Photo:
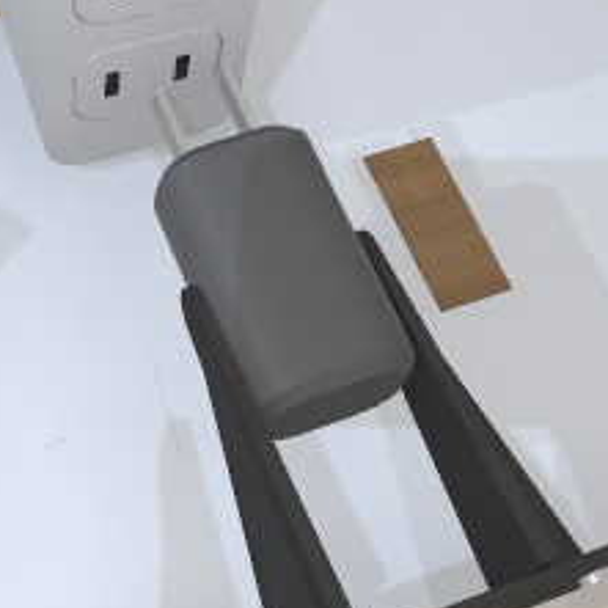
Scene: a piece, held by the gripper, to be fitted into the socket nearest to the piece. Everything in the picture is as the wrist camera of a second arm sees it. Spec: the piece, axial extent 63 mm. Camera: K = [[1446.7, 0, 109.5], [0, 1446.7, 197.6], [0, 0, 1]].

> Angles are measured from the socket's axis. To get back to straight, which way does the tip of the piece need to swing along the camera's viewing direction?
Away from the camera
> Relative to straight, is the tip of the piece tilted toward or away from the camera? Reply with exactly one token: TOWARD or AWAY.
TOWARD
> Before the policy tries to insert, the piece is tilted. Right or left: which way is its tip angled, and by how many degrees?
Left, 2.5 degrees
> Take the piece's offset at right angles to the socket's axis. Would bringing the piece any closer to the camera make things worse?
No
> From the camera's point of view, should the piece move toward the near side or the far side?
Toward the near side.
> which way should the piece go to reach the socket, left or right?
left
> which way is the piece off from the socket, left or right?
right
